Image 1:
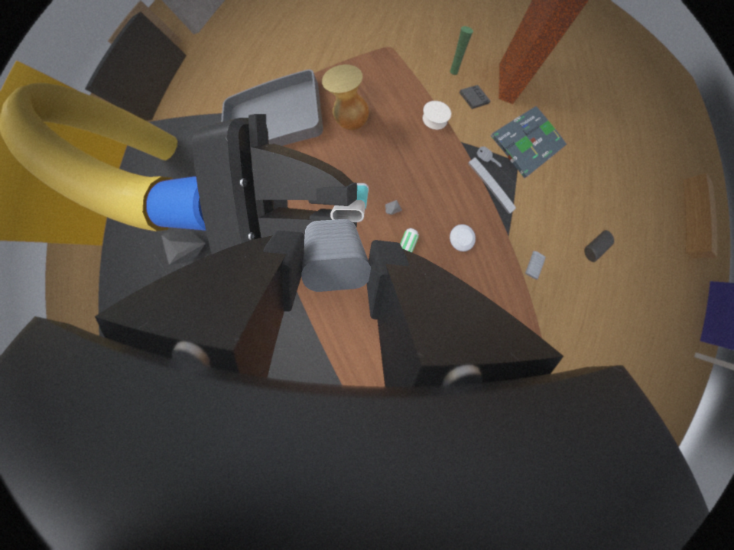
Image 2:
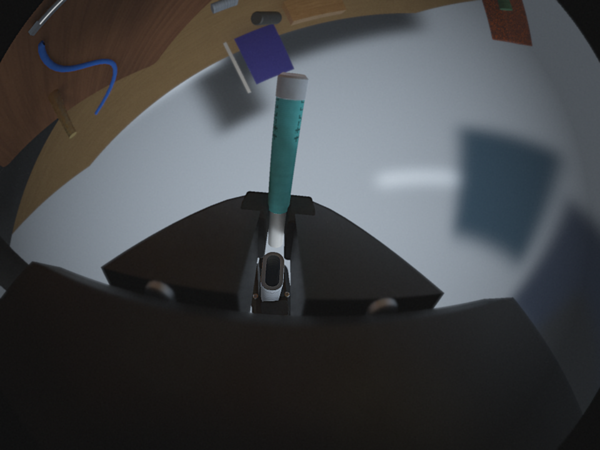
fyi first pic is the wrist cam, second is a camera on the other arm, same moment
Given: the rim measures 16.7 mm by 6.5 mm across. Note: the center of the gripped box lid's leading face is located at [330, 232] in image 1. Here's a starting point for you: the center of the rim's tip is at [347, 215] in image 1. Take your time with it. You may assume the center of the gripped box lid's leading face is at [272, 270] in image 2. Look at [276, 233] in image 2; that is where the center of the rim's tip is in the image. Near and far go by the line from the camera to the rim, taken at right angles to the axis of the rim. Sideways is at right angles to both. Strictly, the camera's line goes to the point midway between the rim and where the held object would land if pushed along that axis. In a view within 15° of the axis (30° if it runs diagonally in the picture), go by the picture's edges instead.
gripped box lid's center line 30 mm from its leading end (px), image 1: [335, 268]
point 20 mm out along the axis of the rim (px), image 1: [342, 229]
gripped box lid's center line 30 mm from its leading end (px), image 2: [270, 287]
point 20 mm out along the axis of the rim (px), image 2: [273, 260]
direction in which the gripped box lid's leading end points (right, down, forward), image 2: [0.16, -0.56, -0.81]
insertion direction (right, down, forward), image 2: [0.14, -0.72, -0.68]
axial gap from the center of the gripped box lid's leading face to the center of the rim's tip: 23 mm
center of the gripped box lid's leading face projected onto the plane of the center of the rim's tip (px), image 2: [274, 241]
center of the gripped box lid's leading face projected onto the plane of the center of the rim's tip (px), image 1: [337, 215]
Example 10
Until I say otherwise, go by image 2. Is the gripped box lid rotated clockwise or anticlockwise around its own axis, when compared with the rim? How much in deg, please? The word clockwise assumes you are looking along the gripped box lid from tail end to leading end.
0°
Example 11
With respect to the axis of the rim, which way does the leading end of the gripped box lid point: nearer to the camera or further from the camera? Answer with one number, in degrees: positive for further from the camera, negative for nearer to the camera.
-12
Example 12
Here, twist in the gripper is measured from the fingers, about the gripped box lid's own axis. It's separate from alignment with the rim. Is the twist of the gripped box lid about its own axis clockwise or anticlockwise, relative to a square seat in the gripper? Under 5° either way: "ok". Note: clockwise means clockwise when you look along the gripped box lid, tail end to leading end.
anticlockwise
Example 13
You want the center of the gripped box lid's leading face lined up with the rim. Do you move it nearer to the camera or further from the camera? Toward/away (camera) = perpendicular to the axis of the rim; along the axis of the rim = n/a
further
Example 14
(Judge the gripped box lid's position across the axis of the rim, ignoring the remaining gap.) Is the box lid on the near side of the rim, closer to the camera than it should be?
Yes
